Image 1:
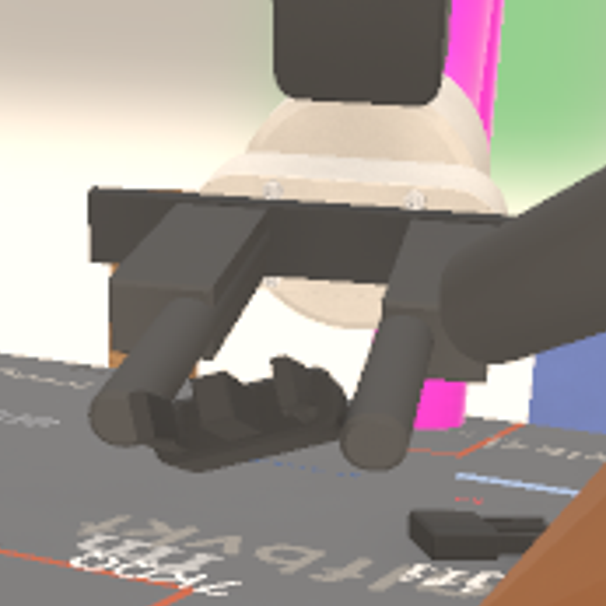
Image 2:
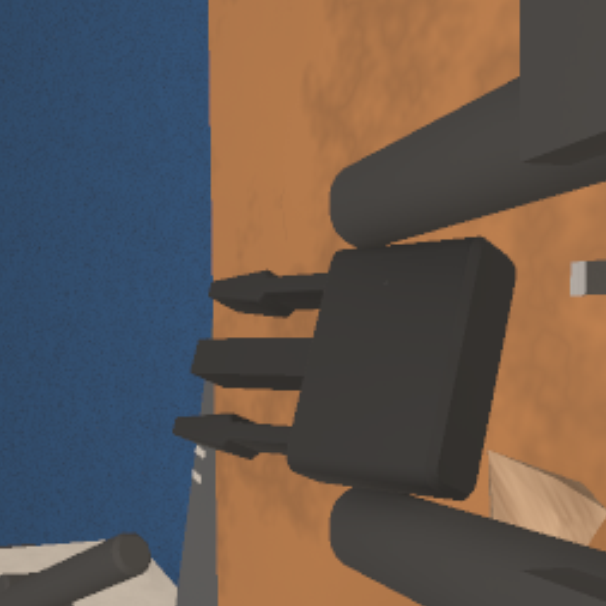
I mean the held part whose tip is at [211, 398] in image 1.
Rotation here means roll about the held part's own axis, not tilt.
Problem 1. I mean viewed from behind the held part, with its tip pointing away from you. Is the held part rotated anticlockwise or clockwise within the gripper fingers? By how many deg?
19° clockwise
